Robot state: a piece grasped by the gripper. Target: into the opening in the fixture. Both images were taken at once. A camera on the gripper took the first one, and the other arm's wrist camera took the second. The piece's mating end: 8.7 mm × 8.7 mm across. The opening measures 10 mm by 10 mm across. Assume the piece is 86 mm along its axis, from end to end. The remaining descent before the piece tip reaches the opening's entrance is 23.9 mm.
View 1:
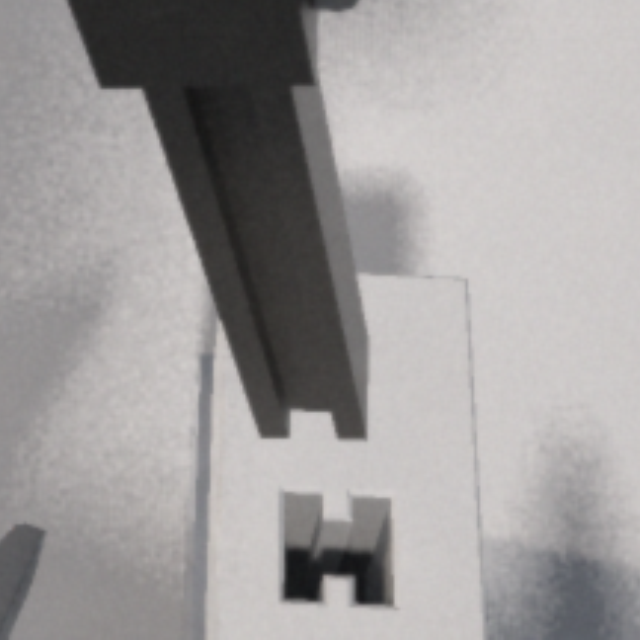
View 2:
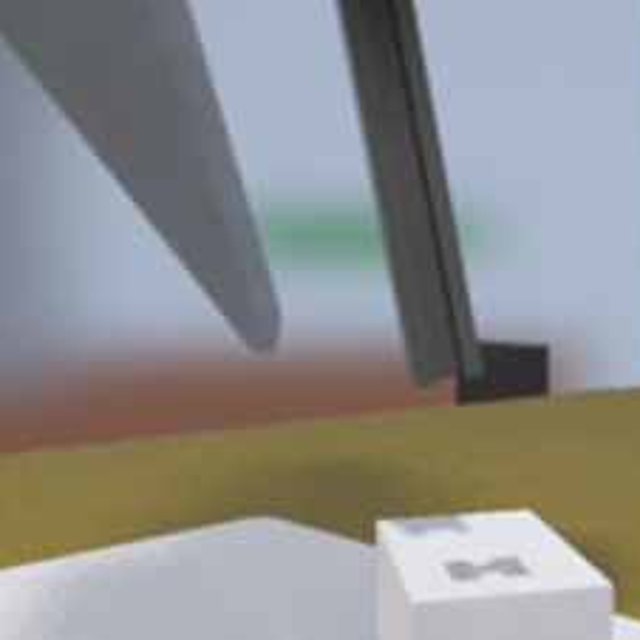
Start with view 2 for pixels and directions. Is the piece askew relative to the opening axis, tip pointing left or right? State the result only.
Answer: Right

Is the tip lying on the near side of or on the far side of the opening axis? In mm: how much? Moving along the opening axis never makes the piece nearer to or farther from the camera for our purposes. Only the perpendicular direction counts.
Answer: Far side, 4 mm

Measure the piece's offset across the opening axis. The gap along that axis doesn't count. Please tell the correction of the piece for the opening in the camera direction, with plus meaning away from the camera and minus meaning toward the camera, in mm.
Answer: -4 mm

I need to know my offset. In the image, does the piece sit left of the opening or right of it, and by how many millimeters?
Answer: Left of it, 5 mm

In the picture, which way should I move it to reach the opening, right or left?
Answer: right

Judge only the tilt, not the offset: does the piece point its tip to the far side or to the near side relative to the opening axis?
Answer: Far side

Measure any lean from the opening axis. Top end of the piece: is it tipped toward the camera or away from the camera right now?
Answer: toward

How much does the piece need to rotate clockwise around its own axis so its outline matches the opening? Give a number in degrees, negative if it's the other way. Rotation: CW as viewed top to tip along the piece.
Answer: -2

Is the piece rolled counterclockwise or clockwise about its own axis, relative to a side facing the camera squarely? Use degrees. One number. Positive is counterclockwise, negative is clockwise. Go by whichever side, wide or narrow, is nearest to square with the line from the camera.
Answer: 7

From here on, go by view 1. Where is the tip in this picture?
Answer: (315, 388)

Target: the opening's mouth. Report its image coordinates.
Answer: (338, 546)

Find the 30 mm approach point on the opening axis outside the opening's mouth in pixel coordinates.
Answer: (375, 418)

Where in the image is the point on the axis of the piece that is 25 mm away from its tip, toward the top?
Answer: (281, 258)

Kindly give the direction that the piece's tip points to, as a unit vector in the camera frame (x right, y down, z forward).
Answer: [0.18, 0.56, 0.81]

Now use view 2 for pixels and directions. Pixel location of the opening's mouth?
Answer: (487, 565)

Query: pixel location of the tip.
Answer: (445, 376)

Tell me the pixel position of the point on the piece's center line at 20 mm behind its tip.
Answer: (416, 224)

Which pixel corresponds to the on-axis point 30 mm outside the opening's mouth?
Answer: (484, 331)

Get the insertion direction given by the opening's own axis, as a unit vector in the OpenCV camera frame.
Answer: [0.01, 1.00, 0.06]

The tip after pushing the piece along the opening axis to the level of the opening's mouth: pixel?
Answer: (448, 557)

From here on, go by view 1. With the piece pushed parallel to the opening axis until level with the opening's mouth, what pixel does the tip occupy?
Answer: (293, 491)

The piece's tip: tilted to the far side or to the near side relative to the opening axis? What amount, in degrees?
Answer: Far side, 4 degrees

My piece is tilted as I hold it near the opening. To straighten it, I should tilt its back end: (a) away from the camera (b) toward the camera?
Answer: a
